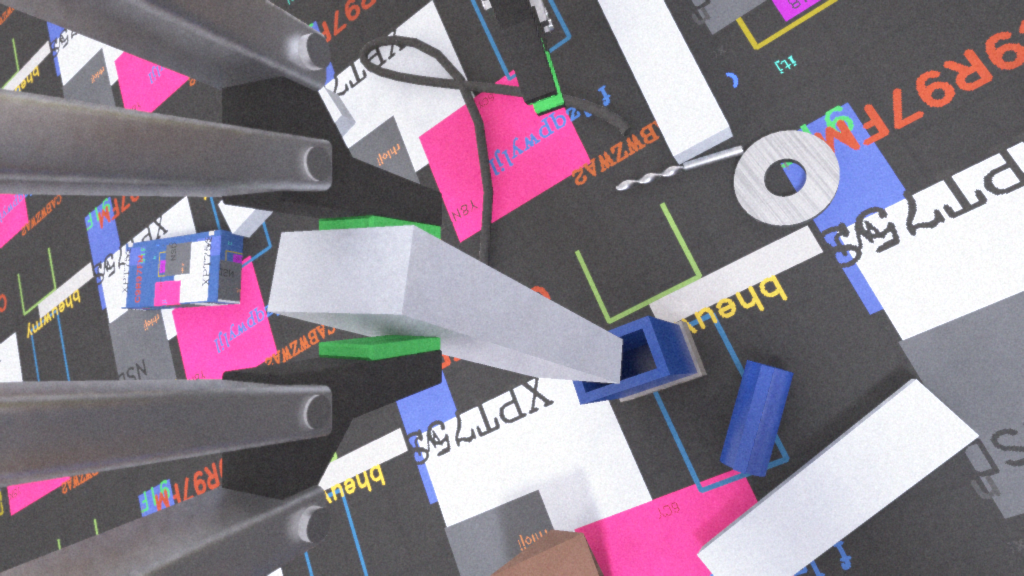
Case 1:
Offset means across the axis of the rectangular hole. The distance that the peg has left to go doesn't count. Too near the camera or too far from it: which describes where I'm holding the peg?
Too near the camera.

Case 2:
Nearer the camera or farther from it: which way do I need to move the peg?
Farther from it.

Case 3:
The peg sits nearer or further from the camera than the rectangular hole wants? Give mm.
Nearer, 0.9 mm.

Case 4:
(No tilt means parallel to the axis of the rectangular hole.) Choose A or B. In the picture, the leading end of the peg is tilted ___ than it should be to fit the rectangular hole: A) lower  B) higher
A

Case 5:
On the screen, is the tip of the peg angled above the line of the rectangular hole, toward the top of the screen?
No

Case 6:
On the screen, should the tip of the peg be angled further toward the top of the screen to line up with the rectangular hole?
Yes

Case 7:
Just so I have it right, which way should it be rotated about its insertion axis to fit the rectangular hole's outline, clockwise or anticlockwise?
Anticlockwise
